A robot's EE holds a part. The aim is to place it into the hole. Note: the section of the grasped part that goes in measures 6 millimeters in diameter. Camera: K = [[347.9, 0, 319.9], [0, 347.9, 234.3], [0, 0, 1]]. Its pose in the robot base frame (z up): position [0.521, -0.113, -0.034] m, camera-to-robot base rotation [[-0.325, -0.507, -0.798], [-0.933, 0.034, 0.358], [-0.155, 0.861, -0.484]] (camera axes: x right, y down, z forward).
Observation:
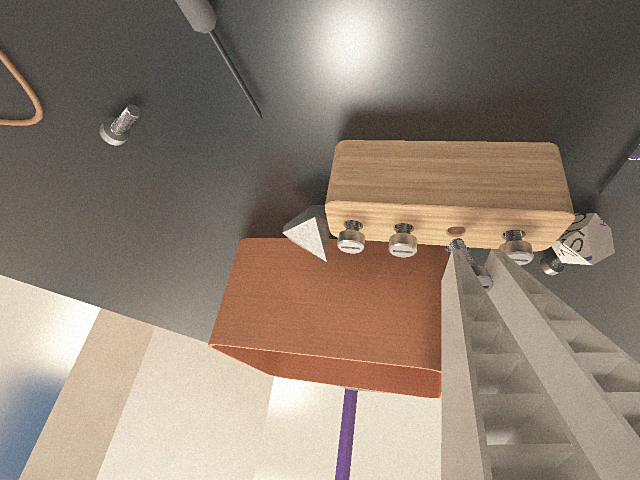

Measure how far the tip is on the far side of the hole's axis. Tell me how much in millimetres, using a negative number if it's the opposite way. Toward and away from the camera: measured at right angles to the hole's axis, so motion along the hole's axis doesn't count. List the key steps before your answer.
Tip at (456, 243), hole at (456, 231)
Gap along the axis ≈ 4.8 mm
Pushed straight in, it lands at (455, 233)
Its miss has a component of 1.2 px away from the camera
Scale that way ≈ 1.25 px/mm
Offset = 1.2 / 1.25 = 1.0 mm
Final answer: 1.0
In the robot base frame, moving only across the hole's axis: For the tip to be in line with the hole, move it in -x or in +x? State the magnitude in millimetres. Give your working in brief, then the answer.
Move right ≈ 0.4 mm, along [0.01, -1.00, 0.00]
Move away from the camera ≈ -1.0 mm, along [-1.00, -0.01, 0.00]
x: 0.4 × 0.01 + -1.0 × -1.0 = 1.0 mm
Final answer: +x, 1.0 mm
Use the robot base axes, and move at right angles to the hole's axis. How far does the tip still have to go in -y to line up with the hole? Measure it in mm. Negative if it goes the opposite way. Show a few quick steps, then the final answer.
Move right ≈ 0.4 mm, along [0.01, -1.00, 0.00]
Move away from the camera ≈ -1.0 mm, along [-1.00, -0.01, 0.00]
y: 0.4 × -1.0 + -1.0 × -0.01 = -0.4 mm
Final answer: 0.4
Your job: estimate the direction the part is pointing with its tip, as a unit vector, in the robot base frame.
[-0.28, 0.27, -0.92]
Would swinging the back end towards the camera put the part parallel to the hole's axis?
no
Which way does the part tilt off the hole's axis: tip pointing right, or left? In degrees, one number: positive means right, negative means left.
-16
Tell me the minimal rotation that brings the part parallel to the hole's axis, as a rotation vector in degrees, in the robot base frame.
[-16, -16, 0]
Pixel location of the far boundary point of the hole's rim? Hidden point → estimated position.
(457, 236)
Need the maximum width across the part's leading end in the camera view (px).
15 px
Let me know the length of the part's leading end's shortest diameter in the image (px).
10 px
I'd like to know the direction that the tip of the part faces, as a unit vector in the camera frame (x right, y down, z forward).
[-0.02, -0.64, 0.76]
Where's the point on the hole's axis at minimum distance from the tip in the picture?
(457, 242)
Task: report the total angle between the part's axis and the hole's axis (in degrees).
23 degrees
